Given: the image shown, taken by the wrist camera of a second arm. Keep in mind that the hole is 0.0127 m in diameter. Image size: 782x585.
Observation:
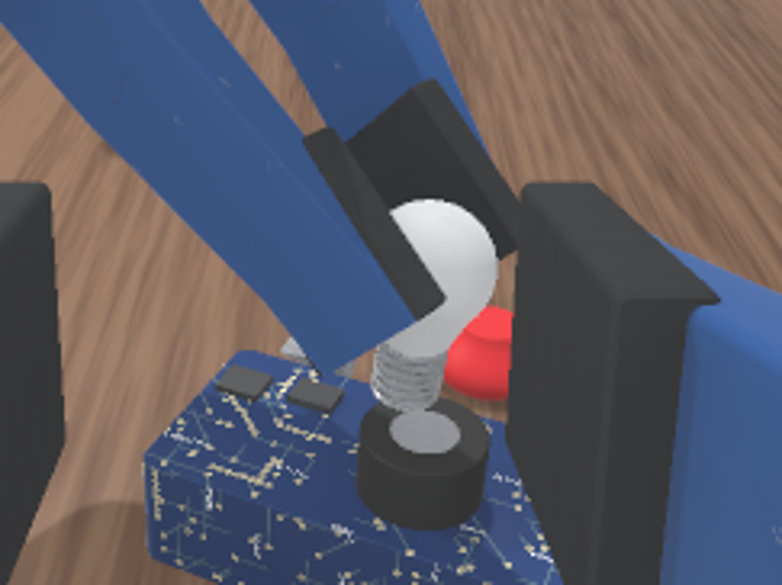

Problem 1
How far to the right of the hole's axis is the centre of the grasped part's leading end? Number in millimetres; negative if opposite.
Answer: -4.3
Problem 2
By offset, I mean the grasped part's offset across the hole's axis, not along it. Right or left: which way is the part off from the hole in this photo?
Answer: It's off to the left.
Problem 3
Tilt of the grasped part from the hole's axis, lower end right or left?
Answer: Left
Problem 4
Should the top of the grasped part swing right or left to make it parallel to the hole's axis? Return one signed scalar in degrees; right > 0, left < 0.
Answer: -5
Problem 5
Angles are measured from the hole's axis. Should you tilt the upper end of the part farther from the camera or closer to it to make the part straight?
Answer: farther
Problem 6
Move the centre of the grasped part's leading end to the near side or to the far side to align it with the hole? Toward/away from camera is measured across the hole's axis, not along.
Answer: Far side
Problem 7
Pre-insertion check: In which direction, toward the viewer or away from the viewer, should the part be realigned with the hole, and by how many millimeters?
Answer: Away from the viewer, 8.1 mm
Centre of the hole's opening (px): (424, 431)
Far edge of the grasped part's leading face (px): (406, 369)
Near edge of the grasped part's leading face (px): (401, 411)
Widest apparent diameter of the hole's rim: 70 px
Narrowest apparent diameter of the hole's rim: 43 px
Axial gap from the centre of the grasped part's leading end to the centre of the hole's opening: 14.6 mm
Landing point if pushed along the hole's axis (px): (398, 456)
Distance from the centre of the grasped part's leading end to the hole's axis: 9.1 mm
